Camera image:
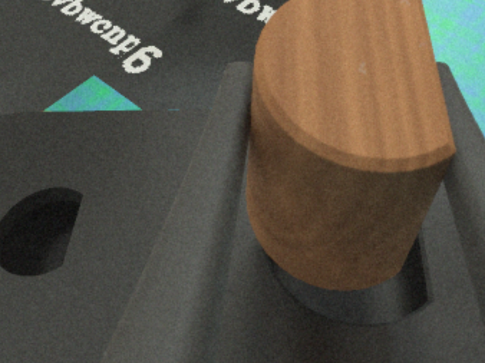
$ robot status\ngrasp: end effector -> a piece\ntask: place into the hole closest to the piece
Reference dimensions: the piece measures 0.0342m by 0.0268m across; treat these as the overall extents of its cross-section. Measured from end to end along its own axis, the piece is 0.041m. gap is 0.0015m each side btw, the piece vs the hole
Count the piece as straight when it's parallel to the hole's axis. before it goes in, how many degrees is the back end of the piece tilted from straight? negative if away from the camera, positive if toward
+6°
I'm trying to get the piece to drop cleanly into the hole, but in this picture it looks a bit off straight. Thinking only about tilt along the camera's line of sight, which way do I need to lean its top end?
Away from the camera
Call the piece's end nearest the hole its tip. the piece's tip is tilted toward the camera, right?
no
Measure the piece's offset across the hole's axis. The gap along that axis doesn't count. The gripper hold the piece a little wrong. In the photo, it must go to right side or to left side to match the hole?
Right side
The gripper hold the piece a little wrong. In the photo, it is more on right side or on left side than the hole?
Left side
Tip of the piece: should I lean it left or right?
Right.
